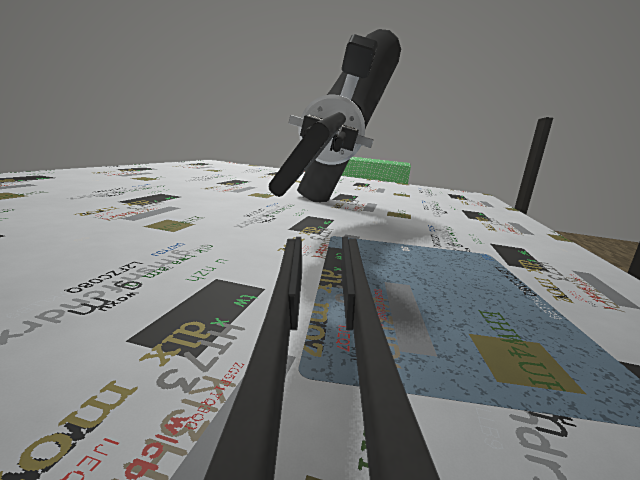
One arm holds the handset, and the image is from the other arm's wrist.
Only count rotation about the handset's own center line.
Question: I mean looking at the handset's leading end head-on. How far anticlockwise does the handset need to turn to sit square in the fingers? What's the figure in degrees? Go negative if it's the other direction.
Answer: 23
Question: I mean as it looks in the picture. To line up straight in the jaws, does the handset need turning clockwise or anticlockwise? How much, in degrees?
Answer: 23° anticlockwise
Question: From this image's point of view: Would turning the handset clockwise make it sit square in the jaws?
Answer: no
